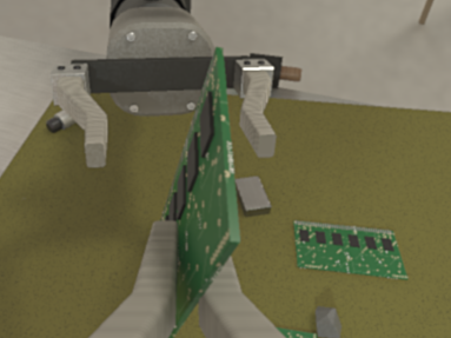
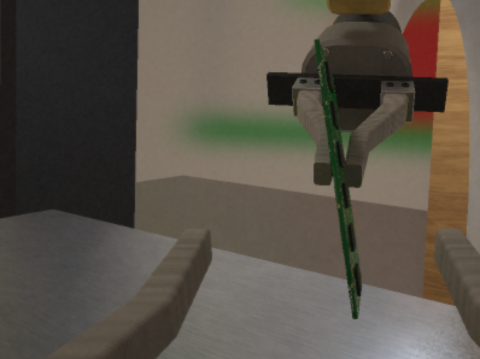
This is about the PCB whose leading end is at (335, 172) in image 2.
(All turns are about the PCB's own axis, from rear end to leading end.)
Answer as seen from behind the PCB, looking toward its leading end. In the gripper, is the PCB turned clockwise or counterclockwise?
clockwise
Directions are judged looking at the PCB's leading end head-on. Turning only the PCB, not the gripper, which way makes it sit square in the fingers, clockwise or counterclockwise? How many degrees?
clockwise, 12 degrees
